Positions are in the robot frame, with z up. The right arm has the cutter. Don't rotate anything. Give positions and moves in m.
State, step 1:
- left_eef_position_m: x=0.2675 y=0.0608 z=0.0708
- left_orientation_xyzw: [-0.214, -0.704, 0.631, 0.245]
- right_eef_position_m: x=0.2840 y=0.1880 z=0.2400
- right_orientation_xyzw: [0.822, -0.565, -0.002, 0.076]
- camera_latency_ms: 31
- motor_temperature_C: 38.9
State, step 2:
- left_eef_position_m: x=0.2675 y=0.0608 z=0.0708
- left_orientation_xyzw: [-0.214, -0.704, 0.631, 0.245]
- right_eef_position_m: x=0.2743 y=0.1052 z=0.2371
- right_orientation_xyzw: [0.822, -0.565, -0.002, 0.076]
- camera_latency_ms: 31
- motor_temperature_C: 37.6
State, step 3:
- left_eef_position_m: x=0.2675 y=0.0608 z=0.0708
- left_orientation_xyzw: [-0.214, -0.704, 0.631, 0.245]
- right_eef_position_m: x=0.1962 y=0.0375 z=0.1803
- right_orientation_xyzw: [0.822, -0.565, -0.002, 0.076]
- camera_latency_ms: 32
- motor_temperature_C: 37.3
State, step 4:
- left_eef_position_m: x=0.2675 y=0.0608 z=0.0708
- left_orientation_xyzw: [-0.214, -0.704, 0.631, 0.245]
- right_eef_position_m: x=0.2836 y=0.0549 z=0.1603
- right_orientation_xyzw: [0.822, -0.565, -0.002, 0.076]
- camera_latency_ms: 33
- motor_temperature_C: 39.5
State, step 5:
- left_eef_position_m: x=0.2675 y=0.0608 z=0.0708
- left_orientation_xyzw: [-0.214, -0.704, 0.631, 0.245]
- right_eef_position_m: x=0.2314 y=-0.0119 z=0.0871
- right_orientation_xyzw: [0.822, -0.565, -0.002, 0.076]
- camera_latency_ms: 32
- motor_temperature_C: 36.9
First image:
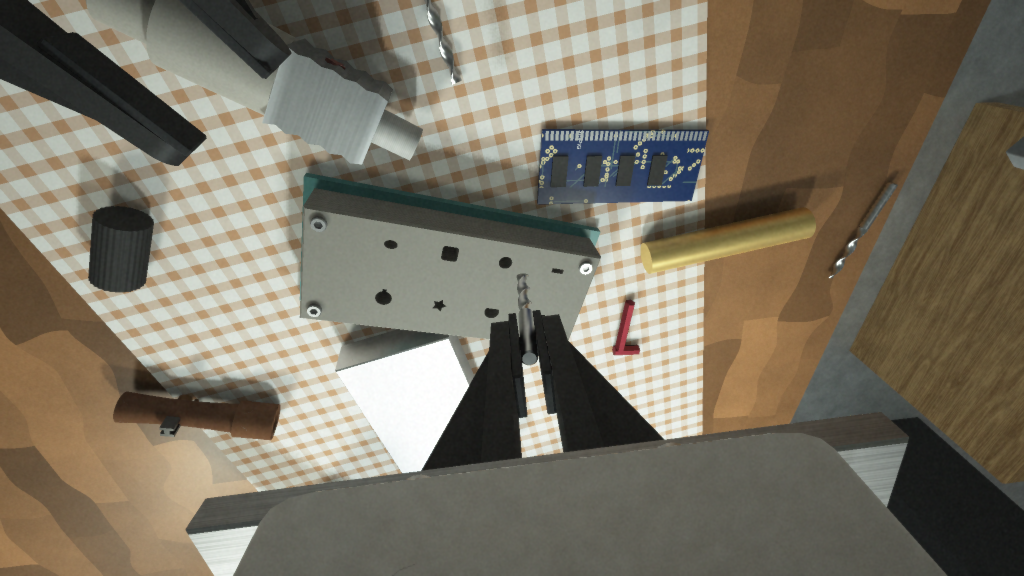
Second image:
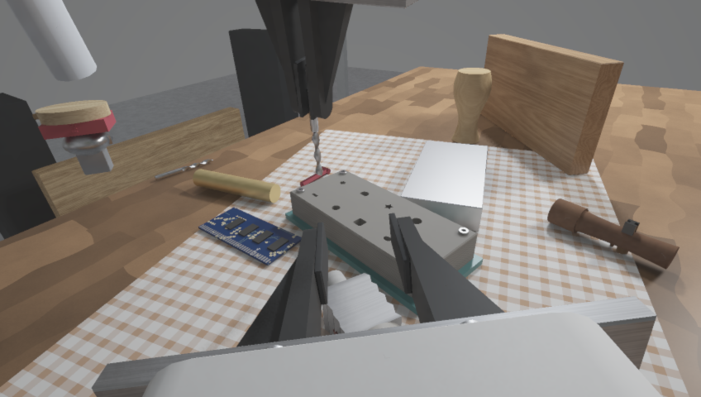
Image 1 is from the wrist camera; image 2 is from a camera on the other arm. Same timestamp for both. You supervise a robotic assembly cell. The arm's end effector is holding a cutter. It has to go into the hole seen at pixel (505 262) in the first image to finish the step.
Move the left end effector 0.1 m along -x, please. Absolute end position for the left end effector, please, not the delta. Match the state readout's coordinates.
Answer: x=0.1675 y=0.0608 z=0.0708
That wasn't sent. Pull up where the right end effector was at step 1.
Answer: x=0.2840 y=0.1880 z=0.2400
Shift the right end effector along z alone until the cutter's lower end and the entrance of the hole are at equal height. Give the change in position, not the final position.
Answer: x=0.0000 y=0.0000 z=-0.0273
